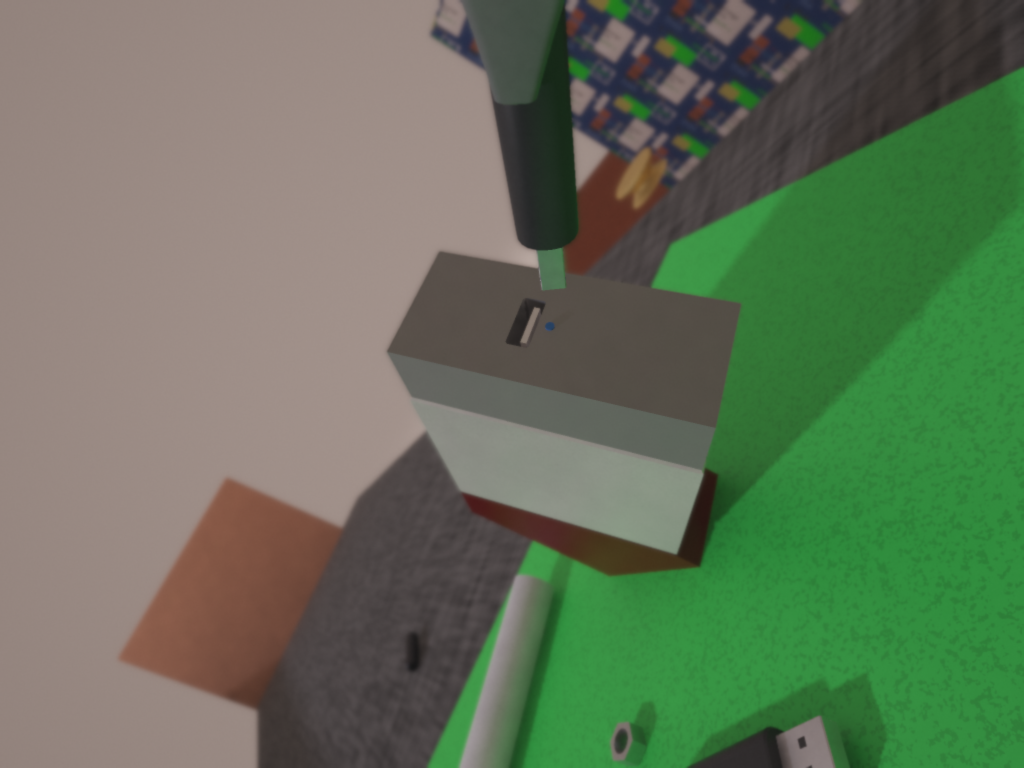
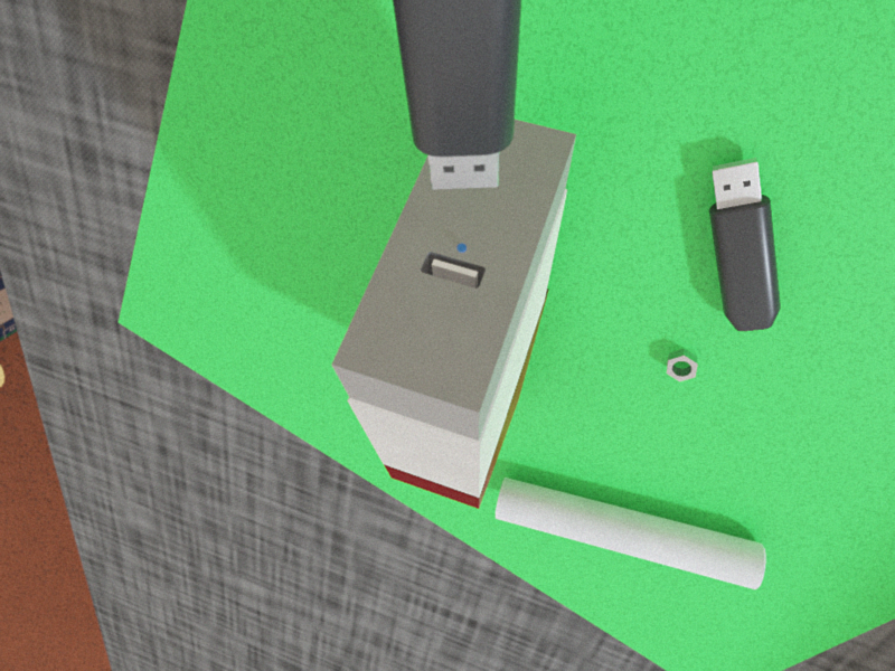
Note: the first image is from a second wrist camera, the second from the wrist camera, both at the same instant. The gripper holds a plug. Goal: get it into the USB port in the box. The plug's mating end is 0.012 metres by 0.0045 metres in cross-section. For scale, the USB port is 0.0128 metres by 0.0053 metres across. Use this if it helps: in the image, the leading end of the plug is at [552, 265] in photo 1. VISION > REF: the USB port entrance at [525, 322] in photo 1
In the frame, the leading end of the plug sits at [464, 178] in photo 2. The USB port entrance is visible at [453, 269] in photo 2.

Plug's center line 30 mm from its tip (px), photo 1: [535, 121]
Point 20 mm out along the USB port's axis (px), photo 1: [513, 258]
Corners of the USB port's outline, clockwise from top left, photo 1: [523, 297], [546, 301], [528, 348], [504, 343]
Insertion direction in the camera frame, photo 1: [0.13, 0.51, 0.85]
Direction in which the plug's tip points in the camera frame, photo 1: [0.14, 0.52, 0.84]
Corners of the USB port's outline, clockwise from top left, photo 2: [428, 251], [486, 267], [478, 289], [419, 271]
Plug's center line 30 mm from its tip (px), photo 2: [459, 43]
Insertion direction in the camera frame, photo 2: [0.03, 0.42, 0.91]
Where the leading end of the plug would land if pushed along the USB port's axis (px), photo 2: [466, 239]
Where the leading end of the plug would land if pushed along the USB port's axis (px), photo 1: [559, 329]
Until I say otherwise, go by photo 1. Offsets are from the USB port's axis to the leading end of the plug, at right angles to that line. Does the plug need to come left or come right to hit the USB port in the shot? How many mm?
Left, 6.9 mm
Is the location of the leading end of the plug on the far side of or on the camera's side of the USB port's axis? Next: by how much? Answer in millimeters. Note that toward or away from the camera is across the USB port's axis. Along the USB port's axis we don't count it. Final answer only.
Camera's side, 3.4 mm
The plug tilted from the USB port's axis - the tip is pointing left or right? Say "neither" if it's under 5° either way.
neither
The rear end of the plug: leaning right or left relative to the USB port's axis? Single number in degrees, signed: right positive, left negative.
0
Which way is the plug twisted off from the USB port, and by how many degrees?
Counterclockwise, 20°
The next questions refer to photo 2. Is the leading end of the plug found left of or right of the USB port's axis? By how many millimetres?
Right, 3.0 mm
